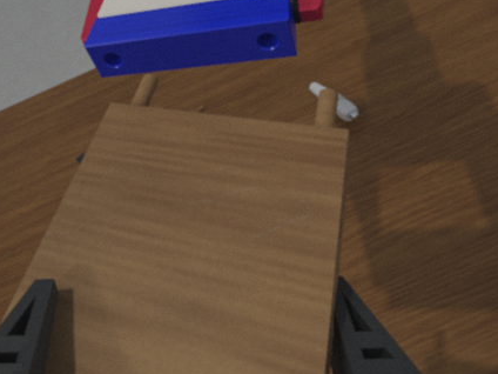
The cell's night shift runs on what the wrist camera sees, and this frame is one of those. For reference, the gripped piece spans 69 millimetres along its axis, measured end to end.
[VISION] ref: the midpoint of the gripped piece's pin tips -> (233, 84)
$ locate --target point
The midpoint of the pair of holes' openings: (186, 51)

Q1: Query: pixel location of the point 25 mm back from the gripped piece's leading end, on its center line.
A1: (205, 179)
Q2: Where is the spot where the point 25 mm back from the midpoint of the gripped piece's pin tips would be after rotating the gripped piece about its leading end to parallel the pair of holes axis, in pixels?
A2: (225, 176)
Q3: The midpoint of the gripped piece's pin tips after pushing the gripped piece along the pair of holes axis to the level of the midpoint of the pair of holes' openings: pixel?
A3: (237, 45)
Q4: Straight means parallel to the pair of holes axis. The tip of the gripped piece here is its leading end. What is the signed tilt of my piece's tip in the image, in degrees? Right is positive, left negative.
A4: 9°
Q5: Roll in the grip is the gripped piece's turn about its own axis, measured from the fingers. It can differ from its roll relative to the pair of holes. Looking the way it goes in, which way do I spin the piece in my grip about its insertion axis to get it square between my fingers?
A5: Clockwise
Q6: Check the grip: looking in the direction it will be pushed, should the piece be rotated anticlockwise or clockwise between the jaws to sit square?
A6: It should be rotated clockwise between the jaws.
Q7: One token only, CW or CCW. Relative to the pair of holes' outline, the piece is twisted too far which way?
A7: CW
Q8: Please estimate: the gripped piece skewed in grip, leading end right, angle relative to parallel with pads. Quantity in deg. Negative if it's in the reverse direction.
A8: 18
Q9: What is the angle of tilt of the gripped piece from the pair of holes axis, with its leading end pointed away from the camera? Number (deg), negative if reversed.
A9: -7
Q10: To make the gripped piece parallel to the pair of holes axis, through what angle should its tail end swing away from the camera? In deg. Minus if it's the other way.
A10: -7
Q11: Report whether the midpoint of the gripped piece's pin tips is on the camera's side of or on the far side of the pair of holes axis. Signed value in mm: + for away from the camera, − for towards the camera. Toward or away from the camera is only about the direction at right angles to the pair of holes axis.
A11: -5.2
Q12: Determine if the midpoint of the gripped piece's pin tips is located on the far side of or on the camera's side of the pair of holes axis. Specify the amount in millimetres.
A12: 5.2 mm to the camera's side
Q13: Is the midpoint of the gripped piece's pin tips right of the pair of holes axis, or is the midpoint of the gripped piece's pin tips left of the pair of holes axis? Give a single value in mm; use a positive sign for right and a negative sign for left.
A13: 13.2
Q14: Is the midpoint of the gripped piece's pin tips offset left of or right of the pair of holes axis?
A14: Right
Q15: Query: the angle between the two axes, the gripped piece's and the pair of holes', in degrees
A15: 11
